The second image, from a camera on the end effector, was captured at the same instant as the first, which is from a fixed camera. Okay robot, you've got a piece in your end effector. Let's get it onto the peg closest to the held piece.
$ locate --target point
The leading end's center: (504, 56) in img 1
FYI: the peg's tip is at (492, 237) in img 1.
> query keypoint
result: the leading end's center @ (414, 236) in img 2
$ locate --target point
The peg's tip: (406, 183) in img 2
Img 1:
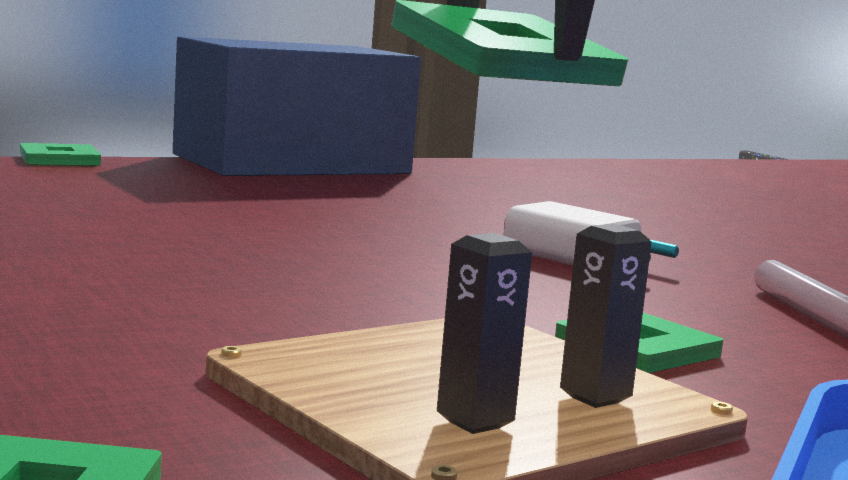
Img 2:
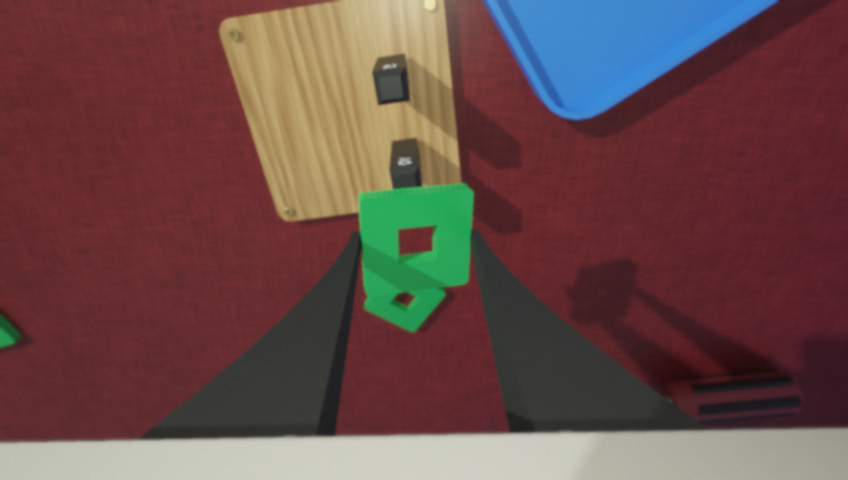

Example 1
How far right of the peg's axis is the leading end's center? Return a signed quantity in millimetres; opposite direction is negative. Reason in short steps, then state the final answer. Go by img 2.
Leading end at (414, 236), peg at (406, 183)
Gap along the axis ≈ 34.1 mm
Pushed straight on, it lands at (412, 190)
Its miss has a component of 6.3 px right
Scale that way ≈ 2.75 px/mm
Offset = 6.3 / 2.75 = 2.3 mm
Answer: +2.3
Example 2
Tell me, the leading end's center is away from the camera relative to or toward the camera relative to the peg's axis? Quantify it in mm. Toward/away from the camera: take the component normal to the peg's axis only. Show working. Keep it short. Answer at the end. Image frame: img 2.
Img 2: leading end at (414, 236), peg at (406, 183)
Img 1: leading end at (504, 56), peg at (492, 237)
Let g be the gap along the axis, d the offset away from img 2's camera, and s the offset to the right in img 2
s ≈ 2.3 mm
In img 2 it looks 15.8 mm out along the axis: 0.39 g + 0.92 d - 0.02 s = 15.8
In img 1 it looks 32.8 mm out along the axis: 0.98 g - 0.11 d - 0.16 s = 32.8
Solving: g = 34.2 mm, d = 2.7 mm
Answer: 2.7 mm away
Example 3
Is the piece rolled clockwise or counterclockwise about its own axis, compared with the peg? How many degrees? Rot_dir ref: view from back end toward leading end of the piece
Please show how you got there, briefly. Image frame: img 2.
Across its leading end, its midline runs from (361, 242) to (465, 231)
Matched to the peg, that would run from (362, 248) to (465, 225)
So it's rolled about 8° clockwise
Answer: 8 deg clockwise
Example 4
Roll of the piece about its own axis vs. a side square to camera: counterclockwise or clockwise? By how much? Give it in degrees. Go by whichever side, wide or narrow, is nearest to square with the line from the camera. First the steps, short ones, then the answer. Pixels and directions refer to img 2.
Across its leading end, its midline runs from (361, 242) to (465, 231)
Square to the camera, that would run from (365, 259) to (462, 214)
So it's rolled about 21° clockwise
Answer: 21 deg clockwise
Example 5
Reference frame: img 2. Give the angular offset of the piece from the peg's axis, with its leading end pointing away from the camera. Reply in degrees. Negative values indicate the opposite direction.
+1
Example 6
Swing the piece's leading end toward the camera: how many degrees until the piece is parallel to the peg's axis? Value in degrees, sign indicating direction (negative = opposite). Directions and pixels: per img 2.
+1
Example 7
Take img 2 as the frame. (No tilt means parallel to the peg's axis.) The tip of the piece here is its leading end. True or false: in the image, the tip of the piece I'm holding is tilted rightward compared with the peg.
False
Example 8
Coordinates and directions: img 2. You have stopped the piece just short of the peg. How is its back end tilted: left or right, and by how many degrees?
Right, 11°
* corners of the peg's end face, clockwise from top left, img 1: (466, 235), (494, 232), (518, 240), (490, 242)
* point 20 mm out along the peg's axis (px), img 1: (502, 132)
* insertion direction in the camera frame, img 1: [-0.08, 0.98, 0.20]
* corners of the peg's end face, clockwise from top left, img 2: (395, 175), (414, 173), (417, 190), (398, 193)
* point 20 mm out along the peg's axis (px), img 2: (406, 207)
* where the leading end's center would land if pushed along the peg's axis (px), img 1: (486, 240)
